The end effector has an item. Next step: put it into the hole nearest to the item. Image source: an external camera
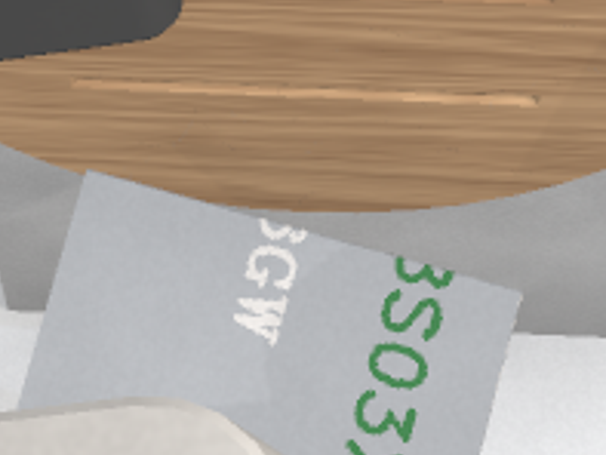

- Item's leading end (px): (298, 228)
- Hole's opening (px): (303, 91)
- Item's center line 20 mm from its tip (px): (251, 397)
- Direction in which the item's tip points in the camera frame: [0.27, -0.95, 0.14]
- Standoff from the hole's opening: 16.4 mm
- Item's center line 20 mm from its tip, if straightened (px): (290, 390)
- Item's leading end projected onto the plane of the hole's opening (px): (305, 103)
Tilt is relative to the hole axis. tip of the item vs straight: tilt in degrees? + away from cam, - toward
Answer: -25°
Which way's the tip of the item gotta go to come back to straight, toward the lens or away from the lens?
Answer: Away
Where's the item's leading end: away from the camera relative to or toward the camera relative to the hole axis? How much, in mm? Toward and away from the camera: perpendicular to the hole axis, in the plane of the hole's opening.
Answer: Away, 3.1 mm
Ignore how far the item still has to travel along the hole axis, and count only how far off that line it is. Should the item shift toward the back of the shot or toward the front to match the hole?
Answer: Toward the front
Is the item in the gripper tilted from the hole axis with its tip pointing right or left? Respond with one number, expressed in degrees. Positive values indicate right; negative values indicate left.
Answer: 13
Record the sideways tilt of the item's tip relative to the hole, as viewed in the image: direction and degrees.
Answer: Right, 13°
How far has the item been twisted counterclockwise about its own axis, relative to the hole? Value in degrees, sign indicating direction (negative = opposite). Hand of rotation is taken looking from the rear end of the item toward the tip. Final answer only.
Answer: 10
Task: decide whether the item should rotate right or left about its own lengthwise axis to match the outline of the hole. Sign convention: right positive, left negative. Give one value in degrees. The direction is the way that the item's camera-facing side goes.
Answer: 10
